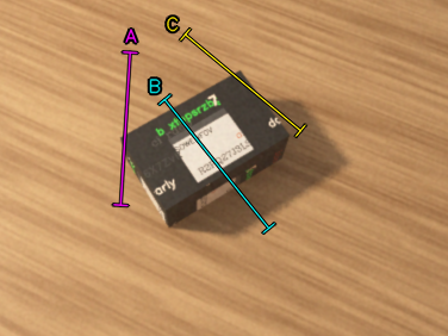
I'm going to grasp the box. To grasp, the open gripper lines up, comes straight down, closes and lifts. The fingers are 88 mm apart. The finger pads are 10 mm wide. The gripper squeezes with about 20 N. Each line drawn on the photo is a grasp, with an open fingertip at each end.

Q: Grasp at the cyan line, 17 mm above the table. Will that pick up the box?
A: Yes.
